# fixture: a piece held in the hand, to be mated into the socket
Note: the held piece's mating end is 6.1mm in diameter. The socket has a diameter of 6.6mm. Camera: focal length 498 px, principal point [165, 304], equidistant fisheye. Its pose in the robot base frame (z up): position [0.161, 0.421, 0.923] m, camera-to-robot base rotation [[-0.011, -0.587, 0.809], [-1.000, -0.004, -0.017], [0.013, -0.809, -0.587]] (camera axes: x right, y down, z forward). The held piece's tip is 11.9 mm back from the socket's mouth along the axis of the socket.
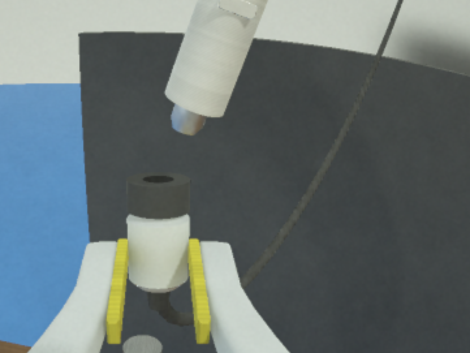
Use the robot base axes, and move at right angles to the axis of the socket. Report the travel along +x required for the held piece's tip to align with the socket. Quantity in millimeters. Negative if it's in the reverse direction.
11.2
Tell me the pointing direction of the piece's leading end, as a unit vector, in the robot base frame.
[0.00, 0.30, -0.95]
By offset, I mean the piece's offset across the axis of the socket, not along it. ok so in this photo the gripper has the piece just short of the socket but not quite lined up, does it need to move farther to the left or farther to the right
farther to the left
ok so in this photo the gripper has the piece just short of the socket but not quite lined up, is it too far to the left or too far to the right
too far to the right
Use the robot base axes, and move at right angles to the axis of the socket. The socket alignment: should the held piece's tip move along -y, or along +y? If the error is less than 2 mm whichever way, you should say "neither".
+y
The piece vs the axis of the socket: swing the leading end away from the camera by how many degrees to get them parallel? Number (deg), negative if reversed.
-8
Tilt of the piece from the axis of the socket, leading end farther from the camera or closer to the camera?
farther
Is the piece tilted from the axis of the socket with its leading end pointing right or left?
left
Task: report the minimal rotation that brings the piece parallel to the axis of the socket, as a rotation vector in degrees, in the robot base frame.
[-18, 8, 2]
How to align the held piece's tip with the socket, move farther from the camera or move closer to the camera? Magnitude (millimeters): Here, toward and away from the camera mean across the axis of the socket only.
farther, 11.2 mm
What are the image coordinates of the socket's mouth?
[158, 179]
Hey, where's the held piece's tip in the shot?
[183, 130]
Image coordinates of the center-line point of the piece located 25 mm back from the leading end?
[231, 1]
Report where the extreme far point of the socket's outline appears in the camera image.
[158, 175]
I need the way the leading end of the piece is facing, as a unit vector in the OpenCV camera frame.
[-0.31, 0.77, 0.55]
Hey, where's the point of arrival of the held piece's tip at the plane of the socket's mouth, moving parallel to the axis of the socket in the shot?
[182, 193]
